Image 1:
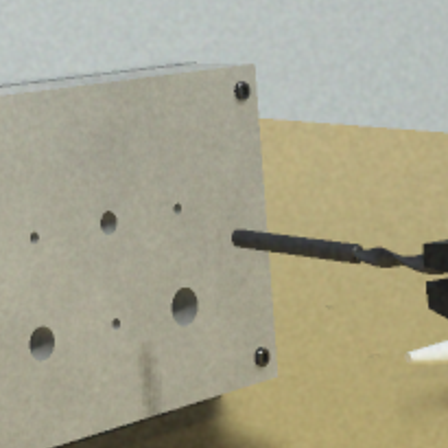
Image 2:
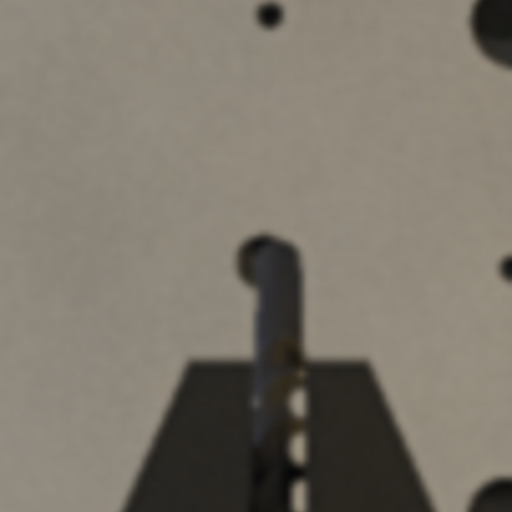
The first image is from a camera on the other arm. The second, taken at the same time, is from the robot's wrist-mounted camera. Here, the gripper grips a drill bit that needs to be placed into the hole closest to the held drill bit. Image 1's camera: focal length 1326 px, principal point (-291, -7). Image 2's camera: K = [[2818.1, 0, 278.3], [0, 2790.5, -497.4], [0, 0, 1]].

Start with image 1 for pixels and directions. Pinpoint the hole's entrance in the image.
(108, 222)

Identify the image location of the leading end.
(236, 237)

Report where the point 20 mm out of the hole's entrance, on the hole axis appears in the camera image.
(189, 233)

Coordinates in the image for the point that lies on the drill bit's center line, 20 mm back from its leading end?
(332, 250)

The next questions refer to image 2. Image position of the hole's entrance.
(263, 262)

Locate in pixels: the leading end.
(279, 261)

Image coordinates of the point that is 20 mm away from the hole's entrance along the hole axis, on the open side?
(262, 331)

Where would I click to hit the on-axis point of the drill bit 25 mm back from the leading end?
(279, 361)

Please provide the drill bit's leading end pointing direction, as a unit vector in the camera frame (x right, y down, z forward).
[0.00, 0.01, 1.00]

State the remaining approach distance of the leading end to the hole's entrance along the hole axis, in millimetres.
25 mm

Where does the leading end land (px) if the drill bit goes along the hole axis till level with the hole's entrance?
(279, 182)

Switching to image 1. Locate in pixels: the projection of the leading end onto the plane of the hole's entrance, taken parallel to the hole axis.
(132, 223)

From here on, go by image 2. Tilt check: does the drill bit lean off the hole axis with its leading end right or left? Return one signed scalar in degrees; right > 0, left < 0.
0

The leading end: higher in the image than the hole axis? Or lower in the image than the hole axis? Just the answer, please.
Higher

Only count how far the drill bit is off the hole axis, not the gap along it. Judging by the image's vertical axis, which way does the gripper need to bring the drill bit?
Down

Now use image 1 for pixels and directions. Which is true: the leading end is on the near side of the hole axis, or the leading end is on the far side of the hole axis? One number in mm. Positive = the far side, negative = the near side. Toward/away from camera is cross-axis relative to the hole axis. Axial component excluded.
7

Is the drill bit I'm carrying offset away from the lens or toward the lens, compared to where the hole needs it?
It's offset away from the lens.
